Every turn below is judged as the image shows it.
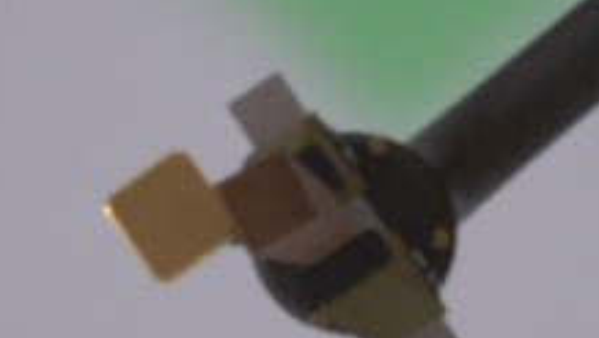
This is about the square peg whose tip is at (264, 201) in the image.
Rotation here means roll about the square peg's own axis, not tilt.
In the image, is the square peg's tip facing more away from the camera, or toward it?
toward
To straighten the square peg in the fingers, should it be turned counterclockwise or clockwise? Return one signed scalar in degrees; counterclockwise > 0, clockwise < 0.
5
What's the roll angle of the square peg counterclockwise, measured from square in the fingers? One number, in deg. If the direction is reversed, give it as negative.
-5
